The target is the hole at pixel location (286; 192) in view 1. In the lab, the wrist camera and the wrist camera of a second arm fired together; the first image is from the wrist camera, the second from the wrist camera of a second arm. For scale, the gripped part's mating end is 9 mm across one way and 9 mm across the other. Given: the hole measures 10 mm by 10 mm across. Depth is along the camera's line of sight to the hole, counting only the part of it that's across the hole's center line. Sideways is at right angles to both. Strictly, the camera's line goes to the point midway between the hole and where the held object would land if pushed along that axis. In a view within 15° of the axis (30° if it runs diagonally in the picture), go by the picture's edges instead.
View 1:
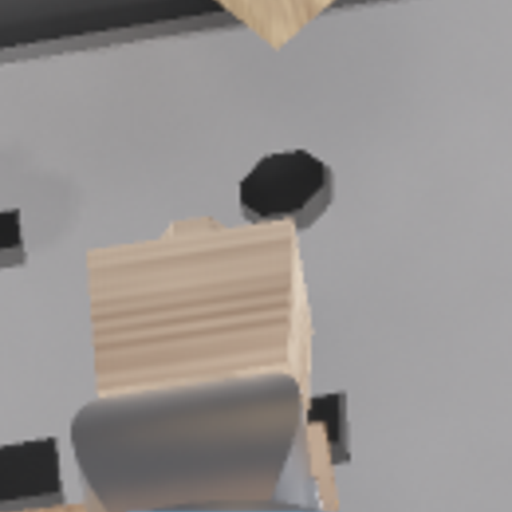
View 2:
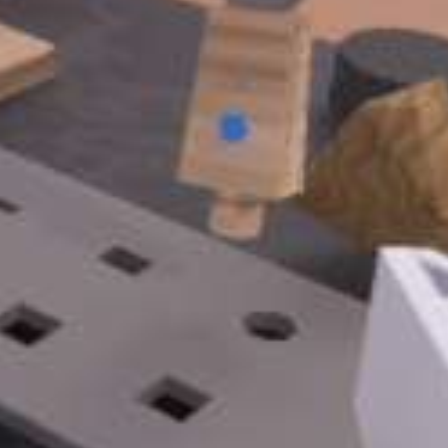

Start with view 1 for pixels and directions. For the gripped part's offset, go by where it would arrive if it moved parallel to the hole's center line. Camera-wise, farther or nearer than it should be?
Nearer

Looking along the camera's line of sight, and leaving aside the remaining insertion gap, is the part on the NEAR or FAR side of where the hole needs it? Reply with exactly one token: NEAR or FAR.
NEAR

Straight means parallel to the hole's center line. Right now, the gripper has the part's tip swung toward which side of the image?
Right

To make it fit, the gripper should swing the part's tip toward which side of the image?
Left

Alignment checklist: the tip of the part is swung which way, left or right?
right

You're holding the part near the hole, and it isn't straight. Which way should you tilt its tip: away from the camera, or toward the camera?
toward

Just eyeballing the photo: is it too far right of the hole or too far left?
It's too far left.

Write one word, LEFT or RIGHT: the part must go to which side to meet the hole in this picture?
RIGHT
